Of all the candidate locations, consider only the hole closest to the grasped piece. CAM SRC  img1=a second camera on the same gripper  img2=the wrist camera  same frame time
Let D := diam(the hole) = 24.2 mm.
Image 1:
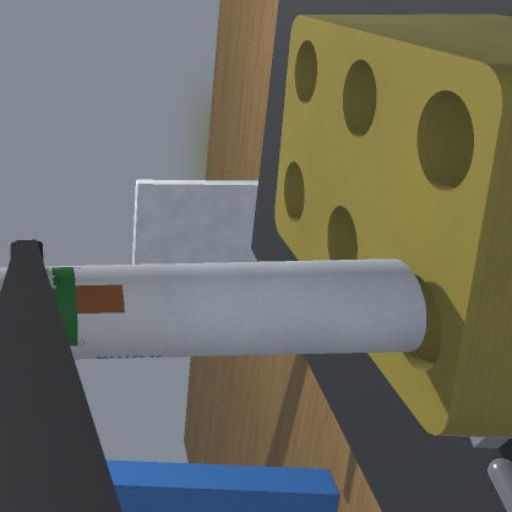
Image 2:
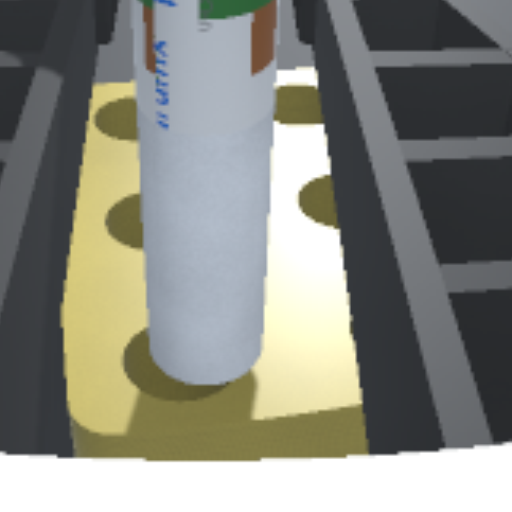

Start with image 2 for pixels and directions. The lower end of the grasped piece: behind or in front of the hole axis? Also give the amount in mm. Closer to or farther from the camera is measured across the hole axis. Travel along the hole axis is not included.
behind, 0.1 mm
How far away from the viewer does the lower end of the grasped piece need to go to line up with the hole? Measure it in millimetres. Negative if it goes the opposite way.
-0.1
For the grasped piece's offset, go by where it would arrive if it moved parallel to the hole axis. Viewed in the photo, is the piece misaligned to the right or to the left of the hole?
Right
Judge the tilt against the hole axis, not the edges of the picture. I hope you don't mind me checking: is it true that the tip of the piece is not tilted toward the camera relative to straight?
Yes
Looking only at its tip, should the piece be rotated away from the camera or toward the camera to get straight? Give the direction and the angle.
Toward the camera, 4°
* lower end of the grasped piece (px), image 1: (403, 304)
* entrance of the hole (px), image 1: (415, 321)
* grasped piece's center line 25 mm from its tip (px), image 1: (305, 306)
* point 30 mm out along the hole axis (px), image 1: (296, 318)
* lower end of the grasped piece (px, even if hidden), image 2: (205, 345)
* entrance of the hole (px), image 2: (181, 359)
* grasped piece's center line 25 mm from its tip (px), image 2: (205, 259)
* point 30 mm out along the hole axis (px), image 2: (179, 250)
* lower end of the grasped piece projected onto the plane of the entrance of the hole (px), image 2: (205, 358)
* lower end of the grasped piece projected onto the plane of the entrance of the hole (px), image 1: (419, 304)
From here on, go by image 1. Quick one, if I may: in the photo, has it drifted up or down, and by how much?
Up, 4.1 mm
